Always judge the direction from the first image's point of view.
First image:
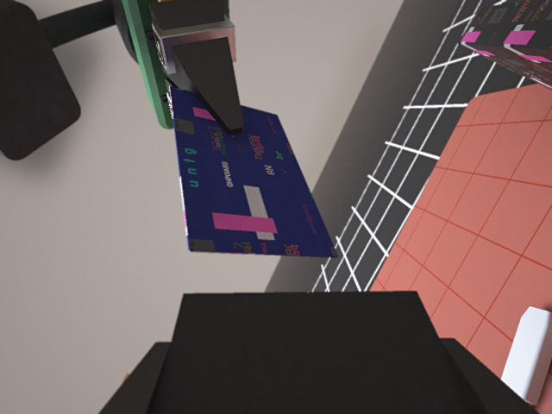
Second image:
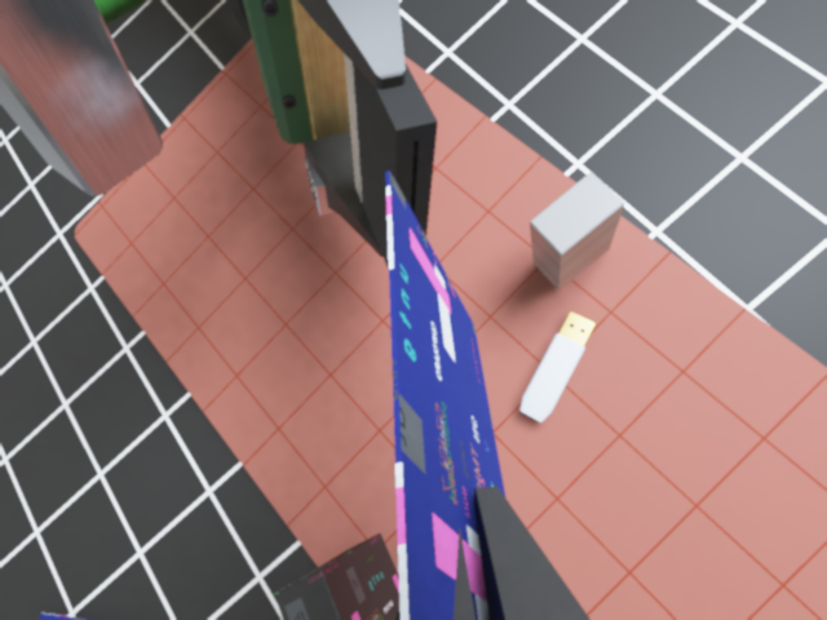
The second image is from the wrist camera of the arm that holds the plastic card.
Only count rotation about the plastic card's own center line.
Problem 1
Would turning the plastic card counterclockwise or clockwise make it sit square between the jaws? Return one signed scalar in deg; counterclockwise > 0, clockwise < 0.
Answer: 23
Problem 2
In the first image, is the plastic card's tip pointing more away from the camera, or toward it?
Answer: Toward
